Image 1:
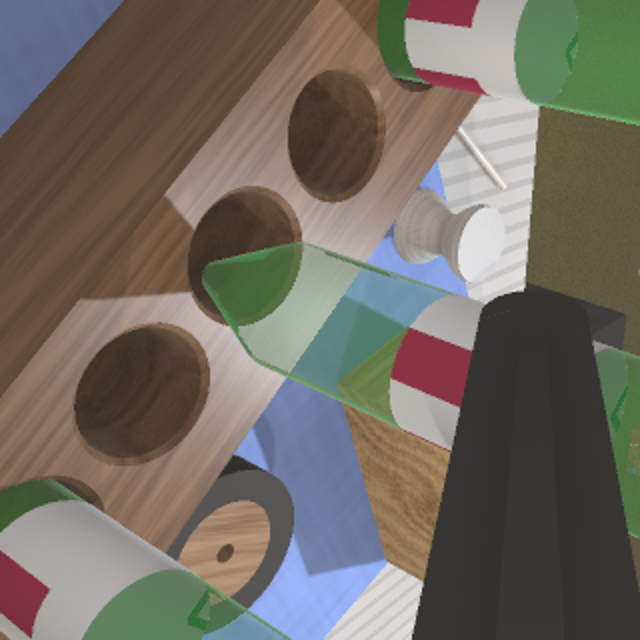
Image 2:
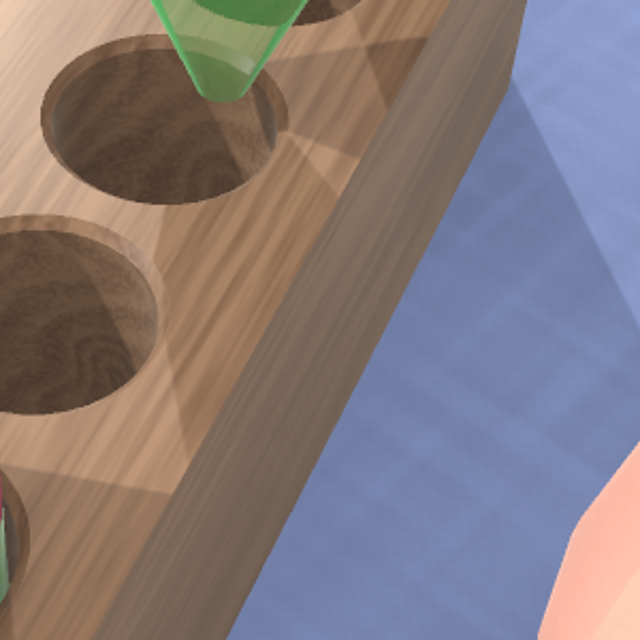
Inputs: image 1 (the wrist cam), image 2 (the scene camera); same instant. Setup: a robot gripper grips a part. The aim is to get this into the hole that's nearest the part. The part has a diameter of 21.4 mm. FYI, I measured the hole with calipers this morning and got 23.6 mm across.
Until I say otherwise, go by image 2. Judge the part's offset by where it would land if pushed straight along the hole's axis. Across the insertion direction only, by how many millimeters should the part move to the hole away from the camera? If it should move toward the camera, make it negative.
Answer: -5 mm
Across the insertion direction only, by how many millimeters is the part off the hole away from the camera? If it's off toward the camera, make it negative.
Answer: +5 mm
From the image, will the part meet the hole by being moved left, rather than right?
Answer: Yes
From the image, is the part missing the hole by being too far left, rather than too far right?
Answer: No
